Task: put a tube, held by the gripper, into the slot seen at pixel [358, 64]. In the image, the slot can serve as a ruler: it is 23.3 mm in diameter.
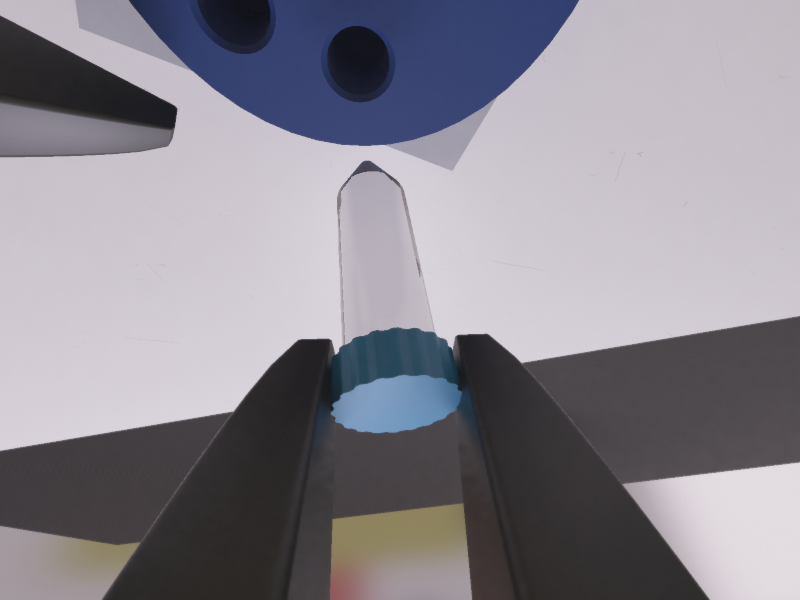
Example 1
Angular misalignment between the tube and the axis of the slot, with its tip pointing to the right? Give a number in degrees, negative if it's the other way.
-4

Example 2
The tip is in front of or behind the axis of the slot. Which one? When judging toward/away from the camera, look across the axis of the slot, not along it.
behind

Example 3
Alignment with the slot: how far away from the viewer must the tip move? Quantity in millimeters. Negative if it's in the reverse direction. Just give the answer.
-22.5

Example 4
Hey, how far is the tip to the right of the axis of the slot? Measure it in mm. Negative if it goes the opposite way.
+3.0

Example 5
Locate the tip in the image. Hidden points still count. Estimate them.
(367, 167)

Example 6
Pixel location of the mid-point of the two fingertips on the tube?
(394, 350)

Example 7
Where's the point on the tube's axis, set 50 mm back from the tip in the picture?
(379, 265)

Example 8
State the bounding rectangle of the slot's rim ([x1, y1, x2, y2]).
[326, 27, 389, 97]

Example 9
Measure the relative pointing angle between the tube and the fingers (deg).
5°

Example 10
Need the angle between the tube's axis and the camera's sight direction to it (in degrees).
32°

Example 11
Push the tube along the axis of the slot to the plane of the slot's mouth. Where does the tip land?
(366, 124)
